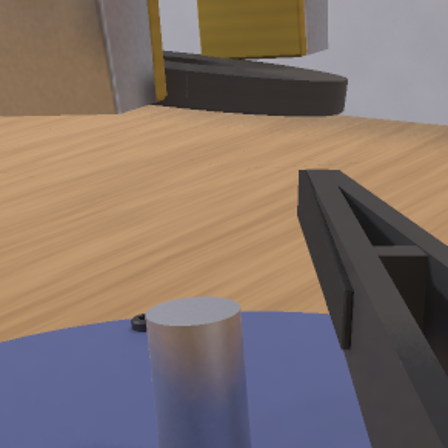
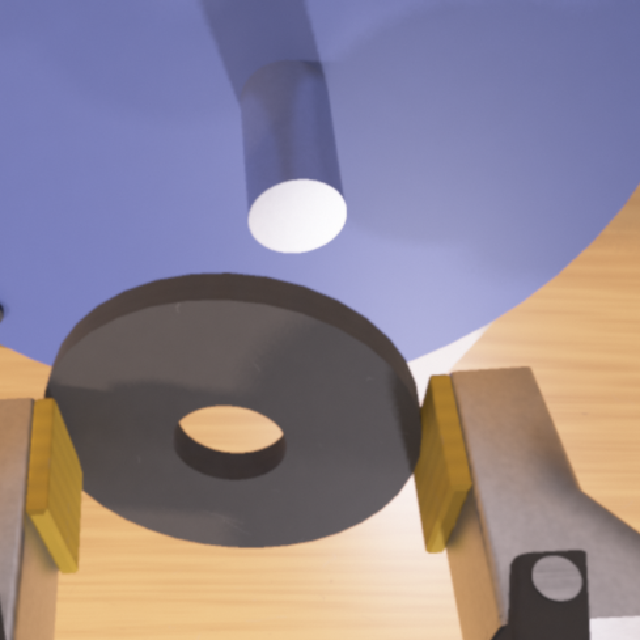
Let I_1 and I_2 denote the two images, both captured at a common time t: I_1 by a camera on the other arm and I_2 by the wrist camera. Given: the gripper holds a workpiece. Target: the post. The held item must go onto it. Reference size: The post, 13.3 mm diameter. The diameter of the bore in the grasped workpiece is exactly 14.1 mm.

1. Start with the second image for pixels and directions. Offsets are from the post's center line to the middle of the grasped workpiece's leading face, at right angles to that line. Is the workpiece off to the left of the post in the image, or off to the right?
It's off to the left.
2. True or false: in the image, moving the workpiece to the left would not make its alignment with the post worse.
False
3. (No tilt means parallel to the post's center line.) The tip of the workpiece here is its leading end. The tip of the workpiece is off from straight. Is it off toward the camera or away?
away
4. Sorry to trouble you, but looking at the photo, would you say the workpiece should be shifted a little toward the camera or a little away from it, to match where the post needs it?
toward
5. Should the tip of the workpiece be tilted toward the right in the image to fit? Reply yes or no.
no
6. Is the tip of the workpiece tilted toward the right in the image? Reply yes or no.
yes
